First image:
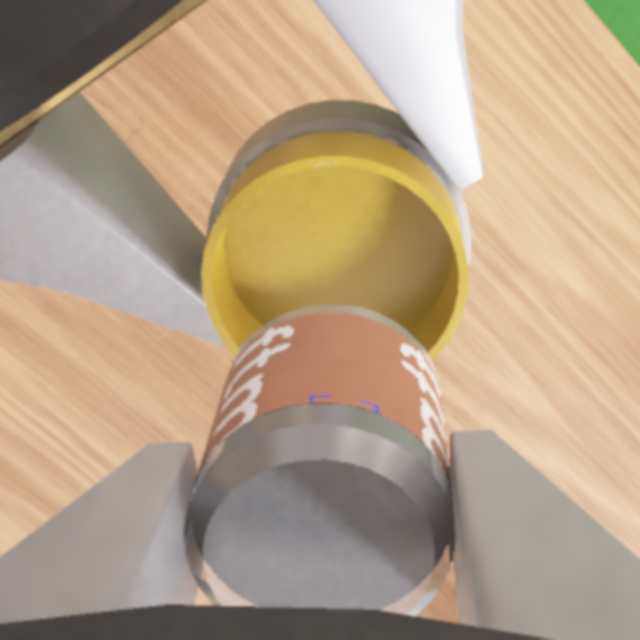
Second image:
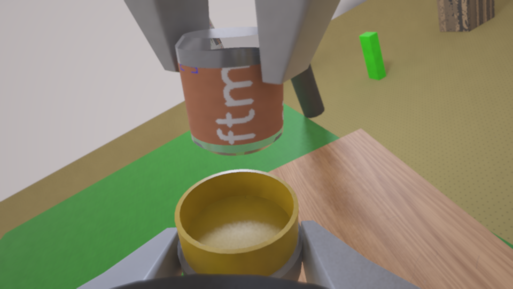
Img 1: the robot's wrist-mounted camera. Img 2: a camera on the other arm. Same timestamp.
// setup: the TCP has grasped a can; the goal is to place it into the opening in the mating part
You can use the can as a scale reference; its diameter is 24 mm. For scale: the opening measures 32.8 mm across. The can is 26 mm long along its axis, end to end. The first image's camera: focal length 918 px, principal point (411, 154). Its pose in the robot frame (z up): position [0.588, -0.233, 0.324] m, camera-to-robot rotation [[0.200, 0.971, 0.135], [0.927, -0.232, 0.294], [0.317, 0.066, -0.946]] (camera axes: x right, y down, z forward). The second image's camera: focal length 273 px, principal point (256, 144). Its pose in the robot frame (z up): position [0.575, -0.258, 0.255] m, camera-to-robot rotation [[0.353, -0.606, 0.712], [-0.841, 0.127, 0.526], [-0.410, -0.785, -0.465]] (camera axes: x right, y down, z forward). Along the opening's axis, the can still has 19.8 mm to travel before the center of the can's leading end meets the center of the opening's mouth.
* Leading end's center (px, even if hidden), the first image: (333, 391)
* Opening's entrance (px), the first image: (336, 282)
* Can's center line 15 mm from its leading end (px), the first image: (326, 475)
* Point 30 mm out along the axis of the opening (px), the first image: (324, 413)
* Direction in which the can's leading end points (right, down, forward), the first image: [-0.03, -0.31, 0.95]
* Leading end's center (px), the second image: (238, 136)
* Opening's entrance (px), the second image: (237, 203)
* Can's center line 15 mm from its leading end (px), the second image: (233, 80)
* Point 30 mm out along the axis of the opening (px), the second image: (226, 105)
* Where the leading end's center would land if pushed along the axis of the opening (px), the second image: (243, 195)
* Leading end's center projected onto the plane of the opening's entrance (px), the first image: (340, 309)

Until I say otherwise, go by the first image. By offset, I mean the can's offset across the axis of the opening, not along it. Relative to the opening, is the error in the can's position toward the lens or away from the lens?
Away from the lens

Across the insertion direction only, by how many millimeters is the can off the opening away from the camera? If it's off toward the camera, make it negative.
+3.9 mm

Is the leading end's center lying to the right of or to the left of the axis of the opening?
Right
